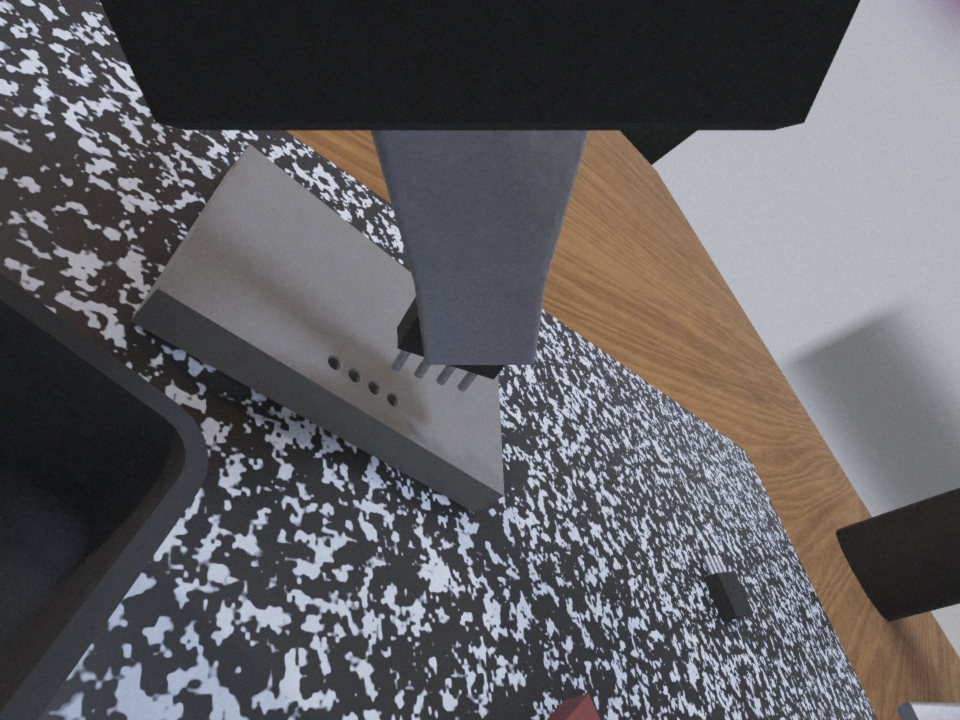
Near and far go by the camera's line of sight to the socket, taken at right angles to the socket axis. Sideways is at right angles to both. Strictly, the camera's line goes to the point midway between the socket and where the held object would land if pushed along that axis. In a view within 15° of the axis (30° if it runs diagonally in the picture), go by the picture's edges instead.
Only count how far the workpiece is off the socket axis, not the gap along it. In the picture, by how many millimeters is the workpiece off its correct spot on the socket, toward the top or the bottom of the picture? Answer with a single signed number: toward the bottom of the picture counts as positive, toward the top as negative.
+7.1 mm

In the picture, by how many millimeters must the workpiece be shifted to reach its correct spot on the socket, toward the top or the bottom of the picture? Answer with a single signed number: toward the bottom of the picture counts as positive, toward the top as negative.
-7.1 mm

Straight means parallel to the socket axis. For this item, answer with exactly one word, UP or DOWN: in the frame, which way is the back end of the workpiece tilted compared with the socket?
UP

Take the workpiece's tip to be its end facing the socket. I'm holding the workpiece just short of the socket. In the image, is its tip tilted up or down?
Down

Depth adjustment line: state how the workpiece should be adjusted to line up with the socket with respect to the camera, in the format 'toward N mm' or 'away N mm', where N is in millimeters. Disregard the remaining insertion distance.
toward 5.5 mm

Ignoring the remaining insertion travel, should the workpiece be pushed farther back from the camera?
No.

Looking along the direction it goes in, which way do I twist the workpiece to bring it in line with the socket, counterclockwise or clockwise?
Twist it 4.6° clockwise.

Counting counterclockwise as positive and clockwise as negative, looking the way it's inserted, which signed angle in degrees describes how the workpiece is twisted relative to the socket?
4.6°

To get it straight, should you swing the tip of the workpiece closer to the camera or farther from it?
closer

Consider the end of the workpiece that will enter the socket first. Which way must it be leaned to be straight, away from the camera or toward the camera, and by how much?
Toward the camera, 7.1°

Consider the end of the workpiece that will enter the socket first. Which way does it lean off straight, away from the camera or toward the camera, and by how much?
Away from the camera, 7.1°
